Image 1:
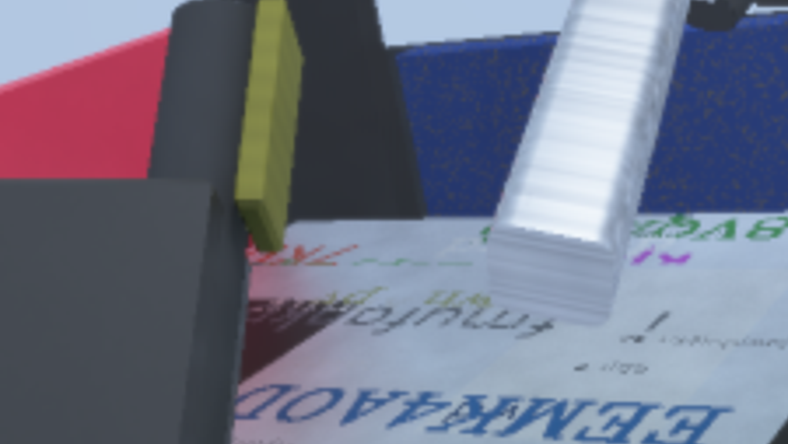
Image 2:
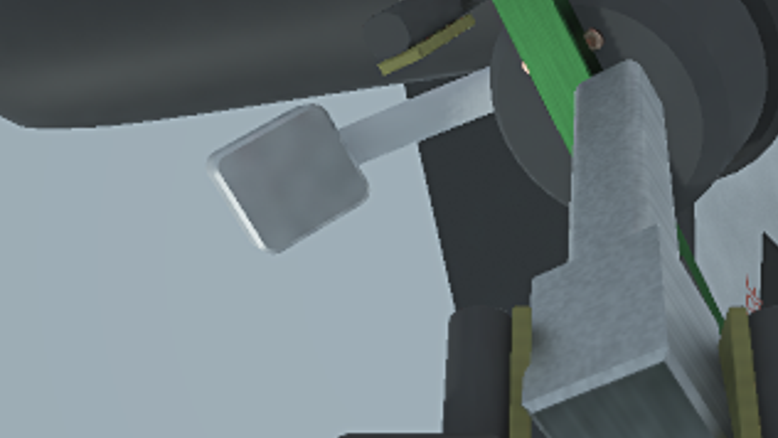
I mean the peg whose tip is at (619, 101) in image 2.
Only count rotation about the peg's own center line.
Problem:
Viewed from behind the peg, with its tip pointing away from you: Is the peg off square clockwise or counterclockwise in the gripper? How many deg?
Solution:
counterclockwise, 29.3°
